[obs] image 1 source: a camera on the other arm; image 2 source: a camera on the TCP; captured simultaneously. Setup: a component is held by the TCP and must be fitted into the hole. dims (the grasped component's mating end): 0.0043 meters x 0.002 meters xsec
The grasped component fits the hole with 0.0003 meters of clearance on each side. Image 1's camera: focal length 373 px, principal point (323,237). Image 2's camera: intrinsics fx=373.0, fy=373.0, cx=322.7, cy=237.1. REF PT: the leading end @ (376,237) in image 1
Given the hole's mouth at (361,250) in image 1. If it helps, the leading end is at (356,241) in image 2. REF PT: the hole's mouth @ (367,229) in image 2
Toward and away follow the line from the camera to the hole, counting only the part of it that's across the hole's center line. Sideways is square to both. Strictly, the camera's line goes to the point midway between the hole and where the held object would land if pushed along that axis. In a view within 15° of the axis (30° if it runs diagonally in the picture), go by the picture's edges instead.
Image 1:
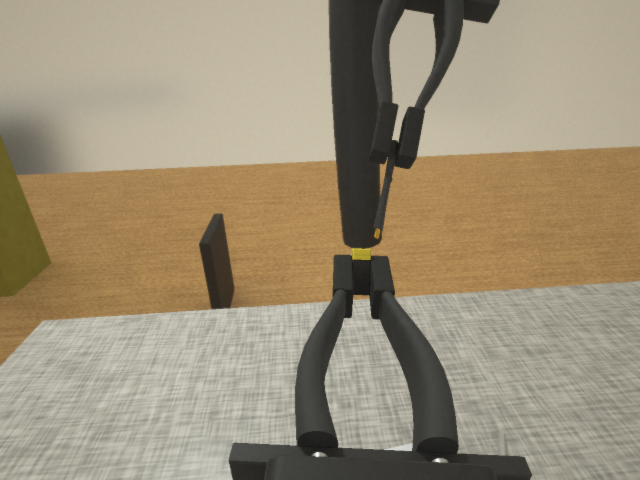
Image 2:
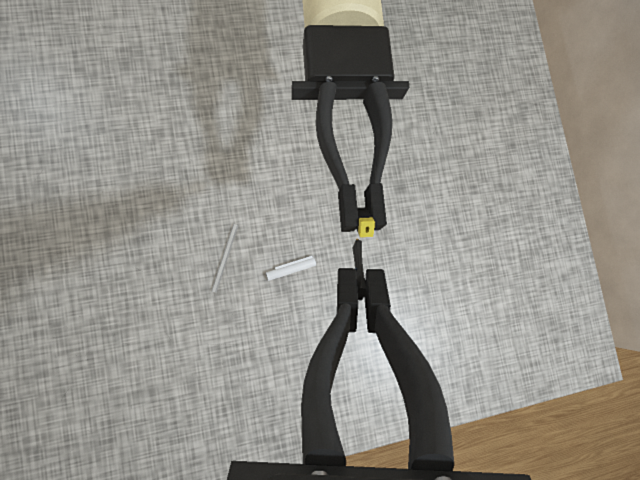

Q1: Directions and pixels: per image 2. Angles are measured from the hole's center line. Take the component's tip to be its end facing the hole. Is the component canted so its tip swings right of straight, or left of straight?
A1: Right
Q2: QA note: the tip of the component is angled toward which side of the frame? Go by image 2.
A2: Right
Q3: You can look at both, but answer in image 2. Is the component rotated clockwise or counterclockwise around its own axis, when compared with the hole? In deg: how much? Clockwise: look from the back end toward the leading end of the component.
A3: Hard to tell from this view: somewhere between 30 degrees clockwise and 12 degrees counterclockwise. I'd look again from closer, or from another side.
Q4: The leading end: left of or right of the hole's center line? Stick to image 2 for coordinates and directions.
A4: left
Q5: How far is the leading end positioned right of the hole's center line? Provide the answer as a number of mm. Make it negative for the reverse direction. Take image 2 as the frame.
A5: -10
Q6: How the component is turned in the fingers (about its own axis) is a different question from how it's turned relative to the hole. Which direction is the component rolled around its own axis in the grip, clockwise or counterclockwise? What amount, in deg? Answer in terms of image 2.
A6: Can't tell exactly from this view: somewhere between 37 degrees clockwise and 6 degrees counterclockwise. I'd look again from closer, or from another side.
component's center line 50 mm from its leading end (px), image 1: (392,152)
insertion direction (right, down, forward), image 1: [-0.04, 0.99, -0.15]
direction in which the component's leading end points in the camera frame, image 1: [-0.21, 0.97, -0.15]
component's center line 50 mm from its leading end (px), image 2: (360,287)
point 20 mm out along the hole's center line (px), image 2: (375,244)
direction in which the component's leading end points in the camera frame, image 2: [0.04, -0.48, 0.87]
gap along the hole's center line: 8 mm
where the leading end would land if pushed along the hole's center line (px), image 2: (354,235)
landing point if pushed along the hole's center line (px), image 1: (376,251)
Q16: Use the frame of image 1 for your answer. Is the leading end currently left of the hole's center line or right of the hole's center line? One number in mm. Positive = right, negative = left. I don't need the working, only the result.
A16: 8
